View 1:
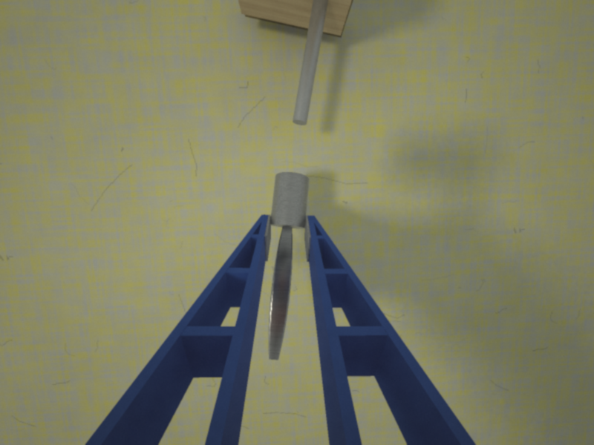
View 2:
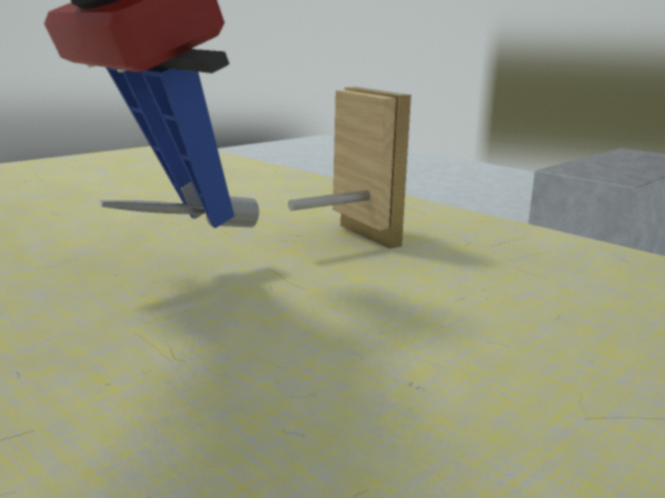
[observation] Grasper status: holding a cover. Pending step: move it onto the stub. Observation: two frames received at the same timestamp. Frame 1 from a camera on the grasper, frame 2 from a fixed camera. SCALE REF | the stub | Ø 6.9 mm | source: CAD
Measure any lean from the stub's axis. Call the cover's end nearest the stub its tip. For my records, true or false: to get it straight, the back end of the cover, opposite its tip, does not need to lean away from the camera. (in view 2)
False
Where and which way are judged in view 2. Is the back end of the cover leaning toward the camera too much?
Yes
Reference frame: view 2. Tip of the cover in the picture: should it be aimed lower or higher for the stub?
higher
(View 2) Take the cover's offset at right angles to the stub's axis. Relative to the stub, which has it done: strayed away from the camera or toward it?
toward
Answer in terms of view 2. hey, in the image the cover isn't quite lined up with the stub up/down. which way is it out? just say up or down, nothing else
down
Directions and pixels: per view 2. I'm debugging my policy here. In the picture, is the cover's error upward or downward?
Downward
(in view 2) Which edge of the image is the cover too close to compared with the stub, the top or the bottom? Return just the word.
bottom
